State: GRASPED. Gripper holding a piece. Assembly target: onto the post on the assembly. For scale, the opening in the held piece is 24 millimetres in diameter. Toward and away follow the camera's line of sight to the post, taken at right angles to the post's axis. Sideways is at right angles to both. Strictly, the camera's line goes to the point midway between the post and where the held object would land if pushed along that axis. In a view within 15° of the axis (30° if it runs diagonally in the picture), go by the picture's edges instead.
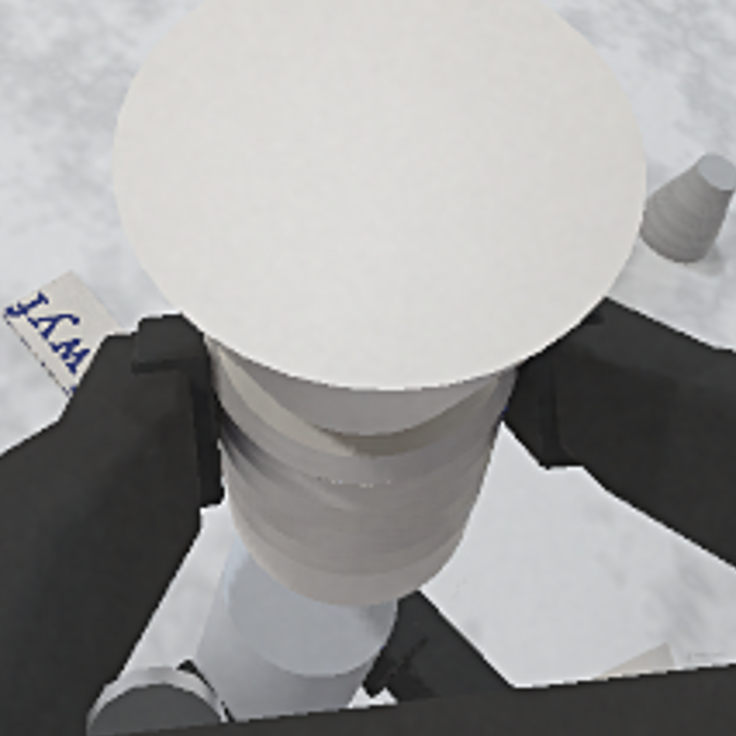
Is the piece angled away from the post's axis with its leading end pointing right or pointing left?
right
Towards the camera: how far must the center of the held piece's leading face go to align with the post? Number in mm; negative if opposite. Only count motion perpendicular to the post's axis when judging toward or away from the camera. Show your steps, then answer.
Leading end at (348, 483), post at (310, 586)
Gap along the axis ≈ 21.2 mm
Pushed straight on, it lands at (313, 565)
Its miss has a component of 20.8 px farther from the camera
Scale that way ≈ 7.31 px/mm
Offset = 20.8 / 7.31 = 2.8 mm
Final answer: +2.8
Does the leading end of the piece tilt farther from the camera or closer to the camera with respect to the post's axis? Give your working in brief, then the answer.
Leading end at (348, 483)
50 mm back along its center line: (365, 264)
If it were straight, that would be at (469, 202)
The difference has a component of 87.2 px closer to the camera
At about 8.64 px/mm, that's 87.2 / 8.64 = 10.1 mm
Its back end leans asin(10.1 / 50) = 12° that way, so its leading end points farther from the camera
Final answer: farther
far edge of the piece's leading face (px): (390, 380)
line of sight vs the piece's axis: 21°
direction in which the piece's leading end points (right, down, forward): [0.05, 0.58, 0.81]
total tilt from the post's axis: 13°
